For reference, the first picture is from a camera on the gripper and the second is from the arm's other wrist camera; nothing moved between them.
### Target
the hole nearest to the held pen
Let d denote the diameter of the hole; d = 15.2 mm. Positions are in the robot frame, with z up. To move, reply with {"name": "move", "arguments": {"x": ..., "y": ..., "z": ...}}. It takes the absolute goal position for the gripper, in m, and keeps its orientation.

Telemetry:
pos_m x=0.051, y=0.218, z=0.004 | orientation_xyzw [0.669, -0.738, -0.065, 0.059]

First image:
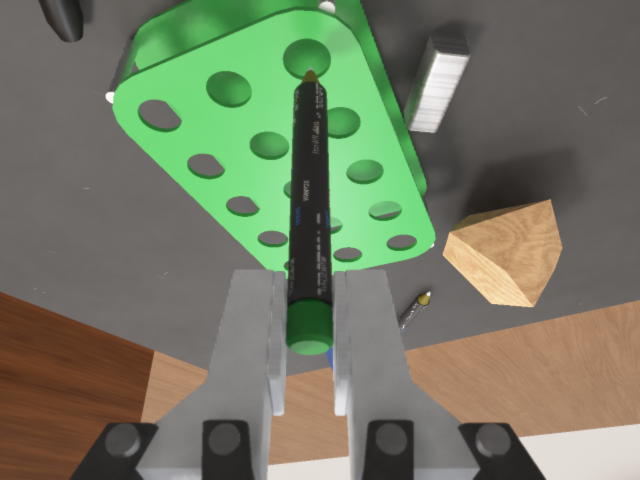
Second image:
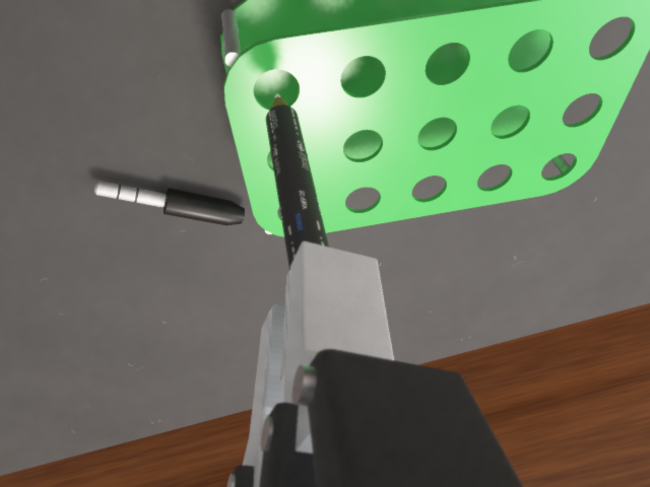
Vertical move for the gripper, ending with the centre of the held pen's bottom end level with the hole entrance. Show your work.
Now at x=0.051, y=0.218, z=0.004
Move by x=0.000, y=0.000, z=-0.005
x: 0.051 + 0.000 = 0.051
y: 0.218 + 0.000 = 0.218
z: 0.004 - 0.005 = -0.001
=> {"name": "move", "arguments": {"x": 0.051, "y": 0.218, "z": -0.001}}
